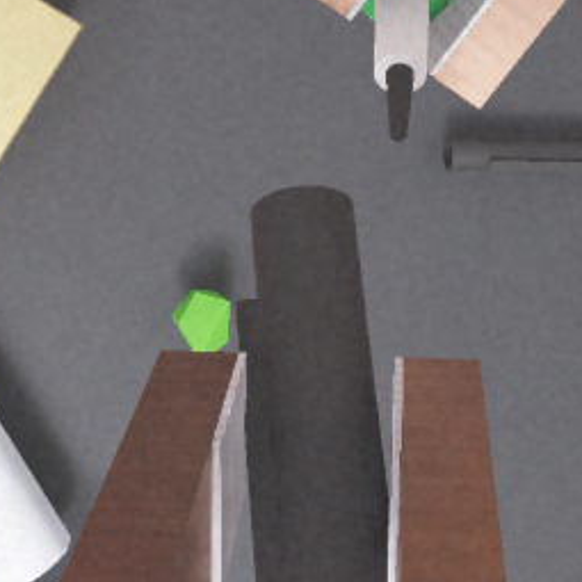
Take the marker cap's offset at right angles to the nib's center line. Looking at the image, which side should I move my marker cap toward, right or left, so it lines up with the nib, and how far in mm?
Right, 10.4 mm
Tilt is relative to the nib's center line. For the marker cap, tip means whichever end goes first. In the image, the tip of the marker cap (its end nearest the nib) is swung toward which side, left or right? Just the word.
left
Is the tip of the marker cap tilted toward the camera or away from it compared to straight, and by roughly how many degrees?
Toward the camera, 18°
